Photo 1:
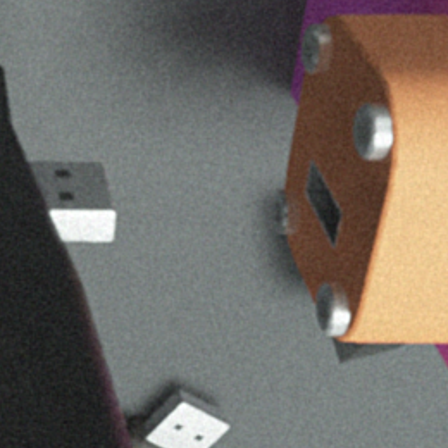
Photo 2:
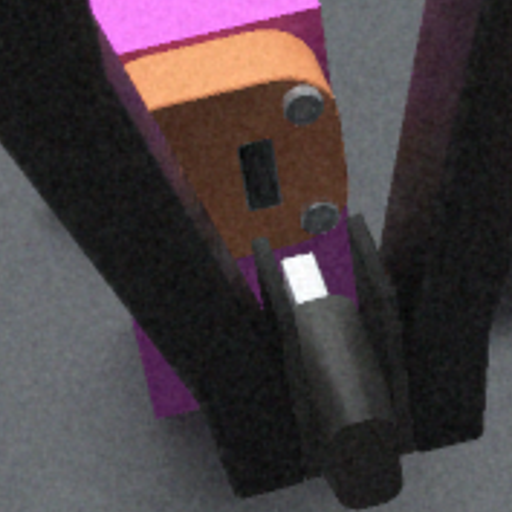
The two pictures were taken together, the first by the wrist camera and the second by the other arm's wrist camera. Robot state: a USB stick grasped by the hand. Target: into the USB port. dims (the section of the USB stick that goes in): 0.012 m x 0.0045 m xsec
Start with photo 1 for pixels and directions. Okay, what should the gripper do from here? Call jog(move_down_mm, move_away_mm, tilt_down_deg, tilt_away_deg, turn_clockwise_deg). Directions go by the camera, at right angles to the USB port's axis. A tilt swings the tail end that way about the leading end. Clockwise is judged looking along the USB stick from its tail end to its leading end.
jog(0.0, 0.0, 0, 0, 0)
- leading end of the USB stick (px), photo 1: (108, 200)
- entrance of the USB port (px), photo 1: (323, 202)
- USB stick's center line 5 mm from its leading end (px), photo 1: (68, 199)
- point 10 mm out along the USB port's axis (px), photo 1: (241, 201)
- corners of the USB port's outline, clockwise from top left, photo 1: (312, 160), (341, 213), (334, 246), (306, 192)
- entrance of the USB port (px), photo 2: (259, 175)
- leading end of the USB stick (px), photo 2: (301, 288)
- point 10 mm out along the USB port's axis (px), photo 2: (274, 215)
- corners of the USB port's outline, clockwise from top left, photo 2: (238, 146), (270, 139), (280, 202), (250, 210)
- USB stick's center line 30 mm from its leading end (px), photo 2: (359, 443)
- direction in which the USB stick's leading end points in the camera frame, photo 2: [-0.18, -0.54, 0.82]
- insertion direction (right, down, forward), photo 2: [-0.18, -0.54, 0.82]
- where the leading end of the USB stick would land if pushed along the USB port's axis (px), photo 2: (259, 175)
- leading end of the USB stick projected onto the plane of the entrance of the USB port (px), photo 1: (323, 202)
